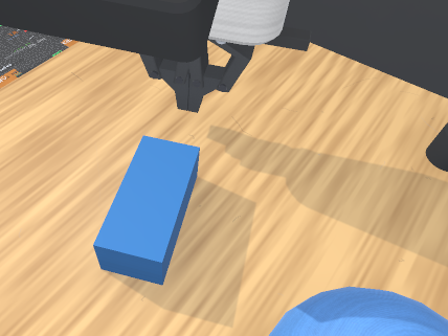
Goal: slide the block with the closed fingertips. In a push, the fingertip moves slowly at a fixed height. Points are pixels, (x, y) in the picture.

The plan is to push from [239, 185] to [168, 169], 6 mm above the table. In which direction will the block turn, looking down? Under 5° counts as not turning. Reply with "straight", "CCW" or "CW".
CCW
